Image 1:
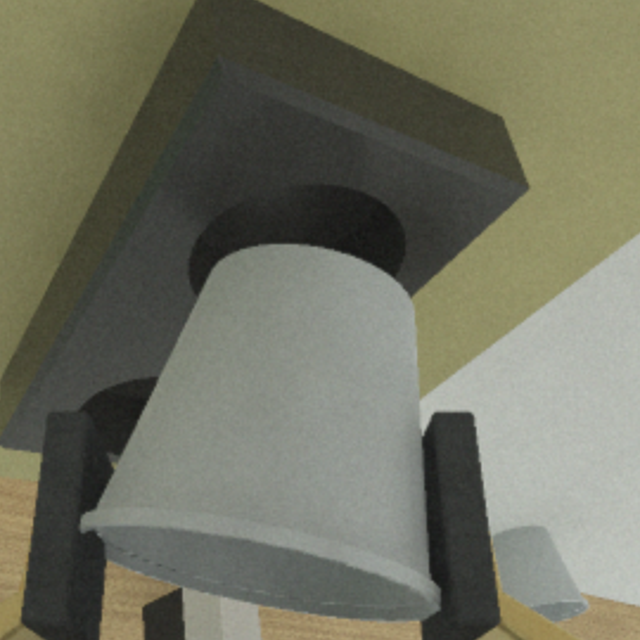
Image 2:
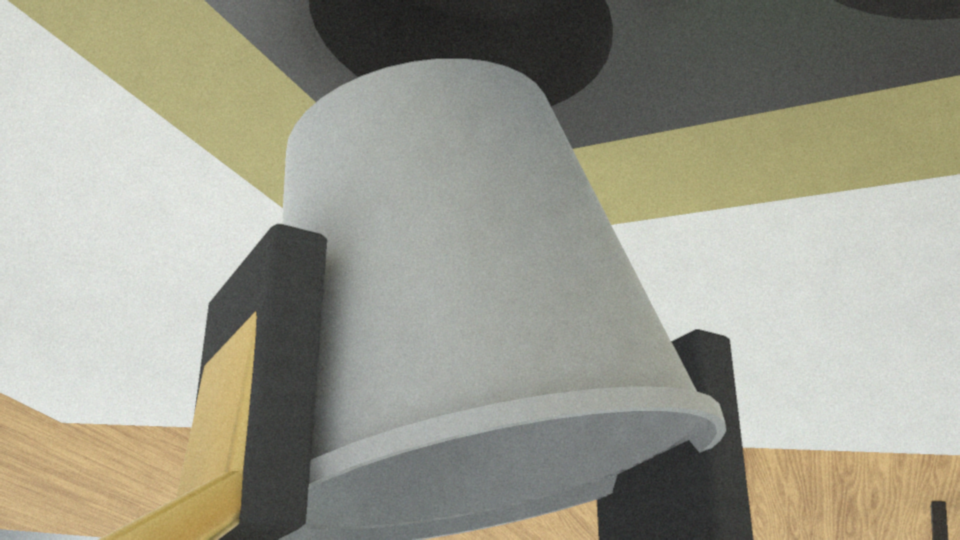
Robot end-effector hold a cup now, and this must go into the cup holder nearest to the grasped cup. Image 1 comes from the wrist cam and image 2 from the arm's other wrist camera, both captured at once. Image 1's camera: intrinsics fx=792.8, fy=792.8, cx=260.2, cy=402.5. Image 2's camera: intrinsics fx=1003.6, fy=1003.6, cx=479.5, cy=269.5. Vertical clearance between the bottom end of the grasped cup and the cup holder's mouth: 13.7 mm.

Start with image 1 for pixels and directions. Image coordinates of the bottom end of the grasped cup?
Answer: (309, 304)
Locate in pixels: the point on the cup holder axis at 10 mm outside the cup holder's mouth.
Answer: (305, 310)
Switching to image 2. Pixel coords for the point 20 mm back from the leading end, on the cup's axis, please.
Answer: (450, 283)
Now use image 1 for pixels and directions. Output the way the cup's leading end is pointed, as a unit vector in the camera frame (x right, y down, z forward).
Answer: [0.20, -0.91, 0.37]
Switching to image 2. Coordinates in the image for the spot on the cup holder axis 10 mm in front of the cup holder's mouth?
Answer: (448, 92)
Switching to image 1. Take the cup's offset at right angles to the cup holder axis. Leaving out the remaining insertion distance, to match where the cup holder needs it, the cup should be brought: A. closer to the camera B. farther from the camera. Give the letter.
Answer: B
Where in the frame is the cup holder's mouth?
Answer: (297, 265)
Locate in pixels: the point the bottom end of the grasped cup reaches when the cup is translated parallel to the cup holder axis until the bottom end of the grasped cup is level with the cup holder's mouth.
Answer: (298, 240)
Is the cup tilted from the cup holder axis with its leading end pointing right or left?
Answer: right
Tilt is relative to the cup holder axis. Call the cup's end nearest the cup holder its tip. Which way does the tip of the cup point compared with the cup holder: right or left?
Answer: Right
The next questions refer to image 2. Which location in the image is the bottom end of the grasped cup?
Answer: (420, 140)
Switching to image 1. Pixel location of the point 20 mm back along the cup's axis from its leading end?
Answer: (286, 418)
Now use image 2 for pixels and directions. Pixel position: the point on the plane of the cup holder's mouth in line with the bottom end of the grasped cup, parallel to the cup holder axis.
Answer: (436, 53)
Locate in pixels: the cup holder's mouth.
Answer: (459, 28)
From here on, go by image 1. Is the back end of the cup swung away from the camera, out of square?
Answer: Yes
